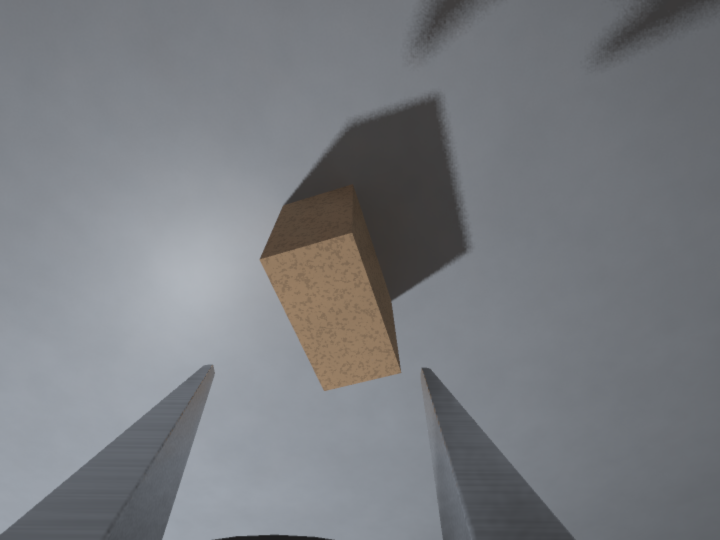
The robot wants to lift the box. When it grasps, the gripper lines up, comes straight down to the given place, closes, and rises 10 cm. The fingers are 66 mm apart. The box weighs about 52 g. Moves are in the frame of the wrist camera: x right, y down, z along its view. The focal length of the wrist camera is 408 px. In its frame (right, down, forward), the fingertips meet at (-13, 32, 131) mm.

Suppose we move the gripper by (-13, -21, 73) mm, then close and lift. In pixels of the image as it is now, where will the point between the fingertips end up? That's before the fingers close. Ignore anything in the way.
(307, 291)

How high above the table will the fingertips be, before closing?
43 mm

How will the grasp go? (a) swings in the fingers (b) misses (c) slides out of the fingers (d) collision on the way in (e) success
d
